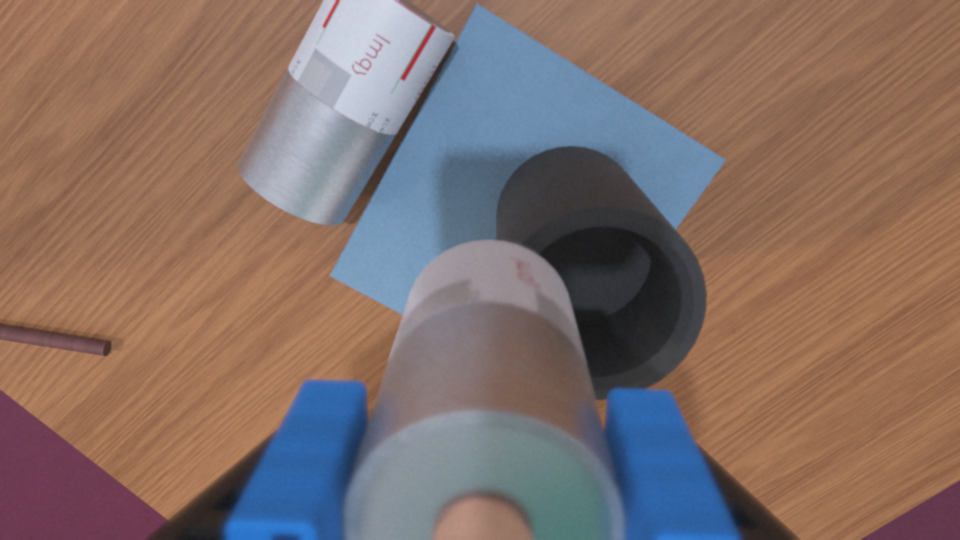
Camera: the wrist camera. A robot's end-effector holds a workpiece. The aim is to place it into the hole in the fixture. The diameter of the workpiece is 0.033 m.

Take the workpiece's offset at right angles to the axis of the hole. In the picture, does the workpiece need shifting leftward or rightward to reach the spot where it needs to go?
It needs shifting rightward.
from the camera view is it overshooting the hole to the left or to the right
to the left
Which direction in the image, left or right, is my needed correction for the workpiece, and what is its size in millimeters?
Right, 22.8 mm
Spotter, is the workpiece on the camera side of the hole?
Yes
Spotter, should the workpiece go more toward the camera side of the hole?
No
